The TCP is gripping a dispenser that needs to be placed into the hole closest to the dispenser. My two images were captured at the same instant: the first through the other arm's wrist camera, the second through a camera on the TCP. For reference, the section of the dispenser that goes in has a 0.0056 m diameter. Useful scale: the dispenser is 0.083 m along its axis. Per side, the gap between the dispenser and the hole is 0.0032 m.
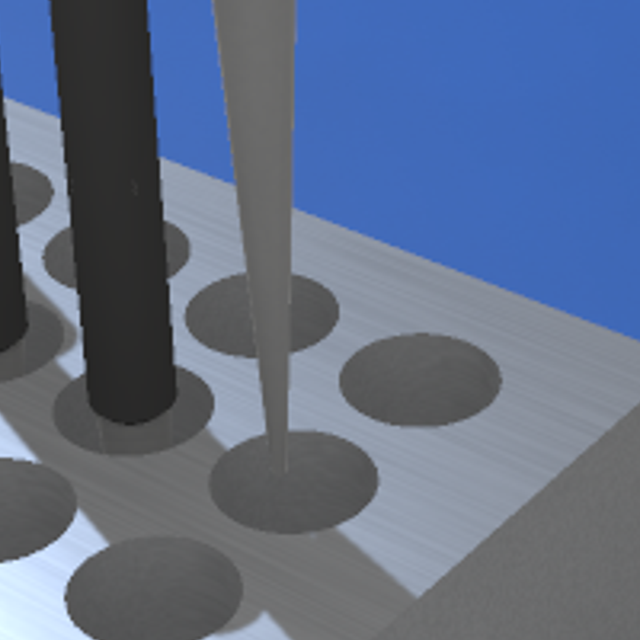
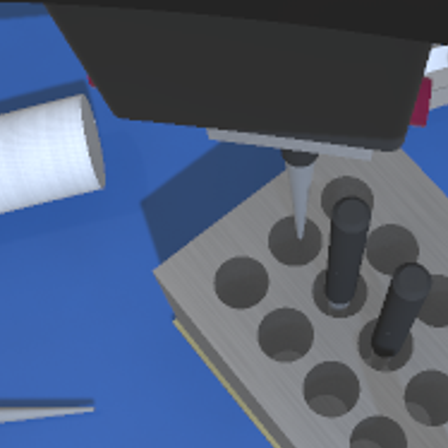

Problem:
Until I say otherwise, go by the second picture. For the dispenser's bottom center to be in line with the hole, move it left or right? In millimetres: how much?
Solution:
1.1 mm left

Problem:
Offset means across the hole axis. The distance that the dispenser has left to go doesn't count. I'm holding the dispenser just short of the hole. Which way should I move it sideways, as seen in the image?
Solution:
Left.

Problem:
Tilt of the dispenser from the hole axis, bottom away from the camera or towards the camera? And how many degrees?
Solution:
0°

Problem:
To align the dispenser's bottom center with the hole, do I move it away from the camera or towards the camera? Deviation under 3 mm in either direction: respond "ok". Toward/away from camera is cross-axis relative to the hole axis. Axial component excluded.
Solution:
ok

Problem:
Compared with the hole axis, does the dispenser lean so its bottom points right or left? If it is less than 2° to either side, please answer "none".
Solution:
none

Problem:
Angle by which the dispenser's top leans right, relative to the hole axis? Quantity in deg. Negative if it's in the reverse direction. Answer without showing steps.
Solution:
0

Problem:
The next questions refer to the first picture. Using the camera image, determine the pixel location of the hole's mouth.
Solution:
(293, 480)

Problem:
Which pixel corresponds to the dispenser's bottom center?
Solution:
(279, 471)

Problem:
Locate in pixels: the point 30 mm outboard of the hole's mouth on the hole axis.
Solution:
(274, 110)

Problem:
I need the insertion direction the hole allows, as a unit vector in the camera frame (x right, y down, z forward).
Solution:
[0.06, 0.85, 0.52]

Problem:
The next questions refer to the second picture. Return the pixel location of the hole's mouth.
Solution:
(295, 240)

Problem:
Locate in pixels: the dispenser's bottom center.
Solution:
(300, 236)

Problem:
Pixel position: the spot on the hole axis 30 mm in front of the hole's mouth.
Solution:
(294, 182)

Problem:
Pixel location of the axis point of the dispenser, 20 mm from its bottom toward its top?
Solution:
(300, 199)

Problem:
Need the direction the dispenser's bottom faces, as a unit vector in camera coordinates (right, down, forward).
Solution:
[0.00, 0.26, 0.97]

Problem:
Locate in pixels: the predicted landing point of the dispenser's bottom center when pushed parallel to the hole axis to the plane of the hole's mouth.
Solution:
(300, 238)

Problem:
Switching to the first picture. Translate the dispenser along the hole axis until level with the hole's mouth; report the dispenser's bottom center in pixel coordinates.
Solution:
(280, 486)
